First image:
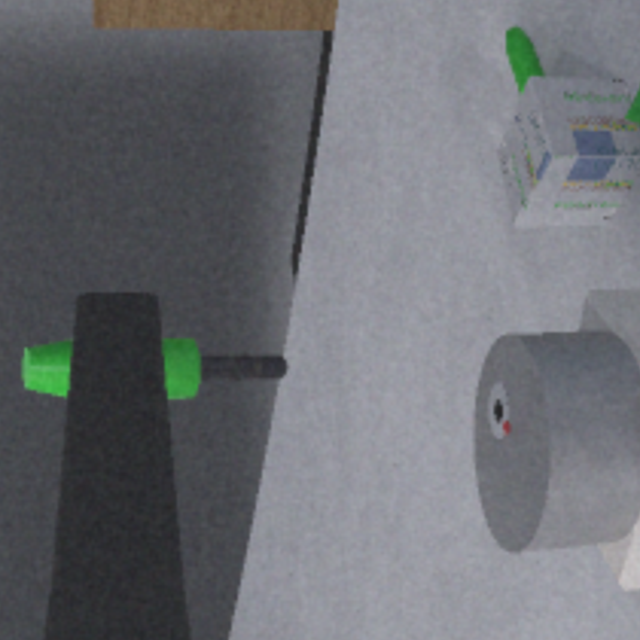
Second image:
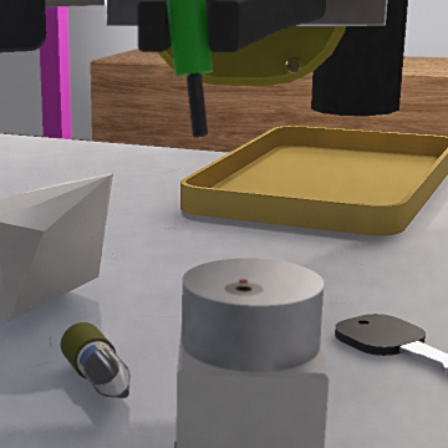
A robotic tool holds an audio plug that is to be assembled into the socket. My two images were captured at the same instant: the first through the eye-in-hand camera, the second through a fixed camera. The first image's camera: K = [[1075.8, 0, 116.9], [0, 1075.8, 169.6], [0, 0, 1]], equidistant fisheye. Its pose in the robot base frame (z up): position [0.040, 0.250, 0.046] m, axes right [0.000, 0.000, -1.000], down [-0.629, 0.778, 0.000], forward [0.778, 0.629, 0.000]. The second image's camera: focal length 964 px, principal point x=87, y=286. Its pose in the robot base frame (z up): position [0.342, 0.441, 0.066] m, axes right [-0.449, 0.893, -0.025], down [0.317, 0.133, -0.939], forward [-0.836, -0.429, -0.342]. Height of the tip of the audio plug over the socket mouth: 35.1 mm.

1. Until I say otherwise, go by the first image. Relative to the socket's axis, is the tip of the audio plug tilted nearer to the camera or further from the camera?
Further
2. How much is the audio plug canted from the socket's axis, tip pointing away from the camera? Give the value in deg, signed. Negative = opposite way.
14
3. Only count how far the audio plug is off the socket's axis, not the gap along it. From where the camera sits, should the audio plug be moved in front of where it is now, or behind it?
behind
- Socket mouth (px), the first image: x=498, y=410
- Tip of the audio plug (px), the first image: x=284, y=367
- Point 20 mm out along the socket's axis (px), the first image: x=374, y=416
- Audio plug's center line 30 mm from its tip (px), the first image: x=77, y=368
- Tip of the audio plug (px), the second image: x=200, y=137
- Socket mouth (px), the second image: x=243, y=288
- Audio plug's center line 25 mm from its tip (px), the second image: x=188, y=23
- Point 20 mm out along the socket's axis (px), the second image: x=246, y=205
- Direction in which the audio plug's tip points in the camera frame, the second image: [0.12, 0.99, 0.12]
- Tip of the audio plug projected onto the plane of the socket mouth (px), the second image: x=198, y=284
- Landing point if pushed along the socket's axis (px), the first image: x=515, y=359
